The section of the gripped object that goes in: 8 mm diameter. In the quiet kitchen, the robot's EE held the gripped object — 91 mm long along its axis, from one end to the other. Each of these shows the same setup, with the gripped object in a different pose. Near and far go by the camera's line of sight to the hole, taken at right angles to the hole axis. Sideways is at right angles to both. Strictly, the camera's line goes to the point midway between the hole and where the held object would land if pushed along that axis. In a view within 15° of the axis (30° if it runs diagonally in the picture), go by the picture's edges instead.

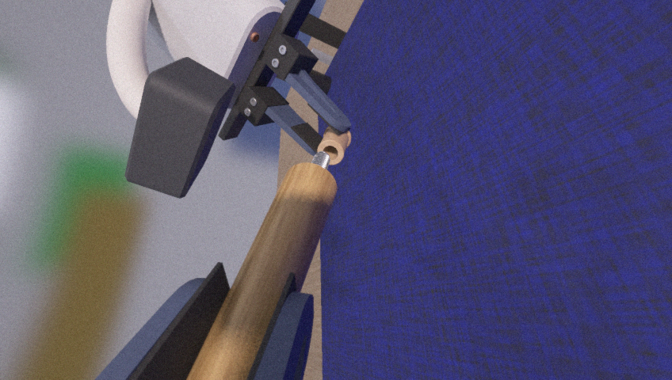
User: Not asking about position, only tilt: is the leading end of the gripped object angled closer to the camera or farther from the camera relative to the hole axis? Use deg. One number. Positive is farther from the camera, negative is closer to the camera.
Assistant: -4

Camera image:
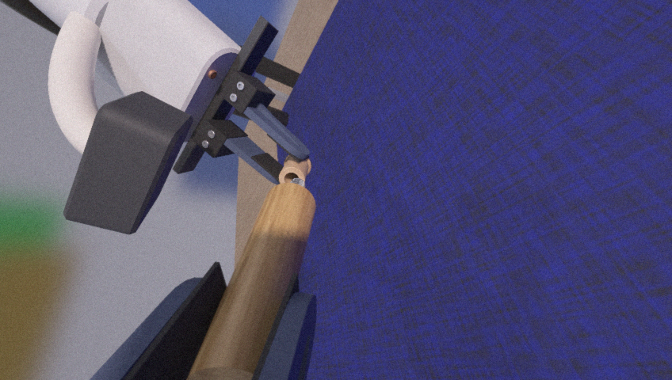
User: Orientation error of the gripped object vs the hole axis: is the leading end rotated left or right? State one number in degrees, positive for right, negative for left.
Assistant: 0
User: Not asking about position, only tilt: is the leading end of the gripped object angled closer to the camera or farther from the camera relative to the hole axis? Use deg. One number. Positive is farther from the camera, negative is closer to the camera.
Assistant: 0

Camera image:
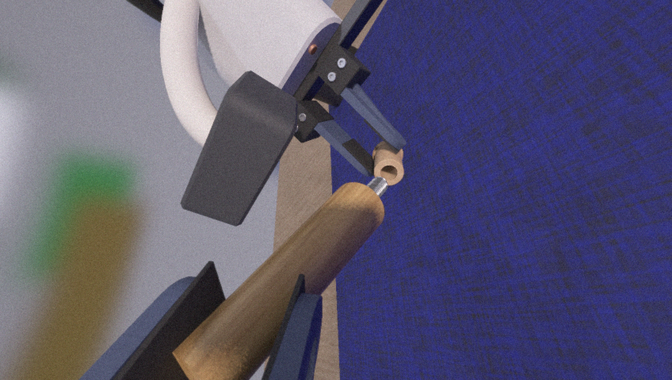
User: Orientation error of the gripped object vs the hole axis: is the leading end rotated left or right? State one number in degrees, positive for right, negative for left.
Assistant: 21
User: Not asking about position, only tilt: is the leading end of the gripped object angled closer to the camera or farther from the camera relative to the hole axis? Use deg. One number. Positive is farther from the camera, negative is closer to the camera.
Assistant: 4

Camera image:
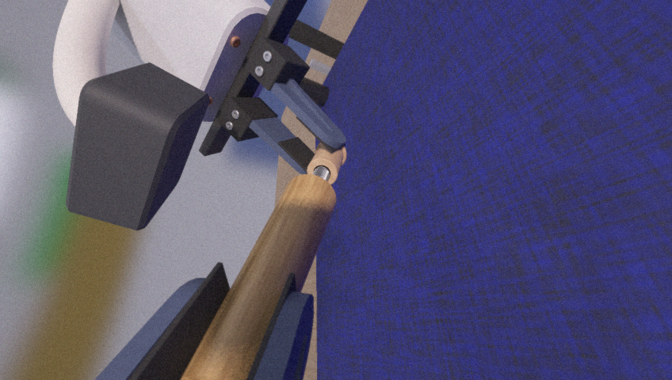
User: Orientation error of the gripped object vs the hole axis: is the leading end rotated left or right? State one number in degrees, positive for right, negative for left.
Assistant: 0
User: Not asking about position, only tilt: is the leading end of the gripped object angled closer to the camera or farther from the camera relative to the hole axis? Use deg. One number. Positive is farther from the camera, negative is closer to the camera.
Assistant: 0

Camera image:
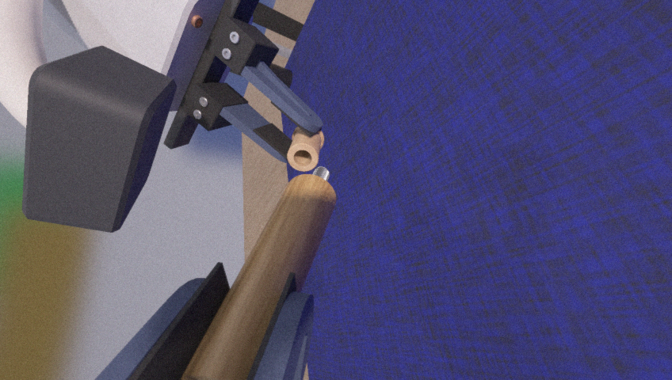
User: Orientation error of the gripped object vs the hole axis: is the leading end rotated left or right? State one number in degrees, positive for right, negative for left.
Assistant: 9
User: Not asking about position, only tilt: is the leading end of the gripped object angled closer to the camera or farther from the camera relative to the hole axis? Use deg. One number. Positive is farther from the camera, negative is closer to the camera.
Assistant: 1

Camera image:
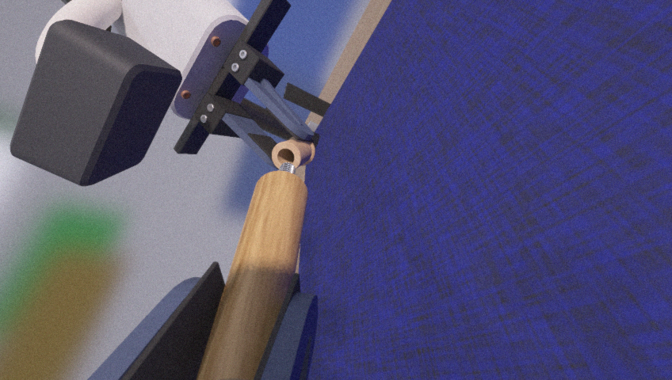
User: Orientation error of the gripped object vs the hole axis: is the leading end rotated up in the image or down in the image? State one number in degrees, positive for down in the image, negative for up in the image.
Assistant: -19
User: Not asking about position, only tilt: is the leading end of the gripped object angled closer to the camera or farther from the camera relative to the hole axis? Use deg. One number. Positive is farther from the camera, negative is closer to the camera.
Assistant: 4

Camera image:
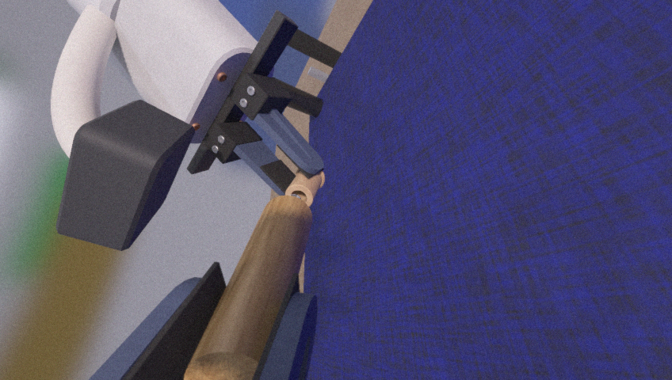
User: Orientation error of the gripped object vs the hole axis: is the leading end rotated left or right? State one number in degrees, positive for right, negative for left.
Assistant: -4
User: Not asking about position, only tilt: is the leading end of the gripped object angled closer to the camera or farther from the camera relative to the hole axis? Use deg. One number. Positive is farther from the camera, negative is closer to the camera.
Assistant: 15

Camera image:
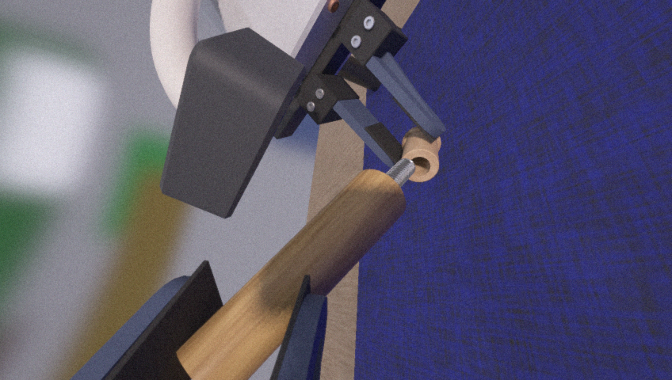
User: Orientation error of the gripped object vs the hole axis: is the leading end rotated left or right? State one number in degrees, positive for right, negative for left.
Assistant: 21
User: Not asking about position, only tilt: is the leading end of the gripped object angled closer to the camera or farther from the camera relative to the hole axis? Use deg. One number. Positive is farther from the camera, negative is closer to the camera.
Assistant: -6
